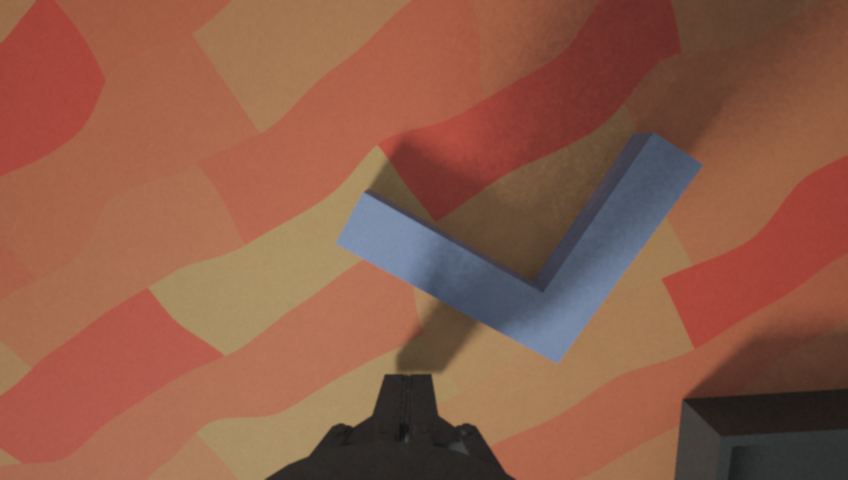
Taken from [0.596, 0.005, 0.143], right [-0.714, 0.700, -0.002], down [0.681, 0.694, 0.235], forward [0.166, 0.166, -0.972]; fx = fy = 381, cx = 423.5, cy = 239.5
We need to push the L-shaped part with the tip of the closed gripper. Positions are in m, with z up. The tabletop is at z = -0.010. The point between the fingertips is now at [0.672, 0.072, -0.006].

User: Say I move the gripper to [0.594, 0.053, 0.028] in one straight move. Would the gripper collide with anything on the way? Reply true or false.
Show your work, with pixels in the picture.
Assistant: Path of the gripper's tip: [408, 383] to [537, 256]
Height above the table: 0.004 m to 0.038 m
Nothing is in the way.
Answer: false

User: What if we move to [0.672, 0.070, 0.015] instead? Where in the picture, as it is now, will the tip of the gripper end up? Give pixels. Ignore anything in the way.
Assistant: [403, 411]
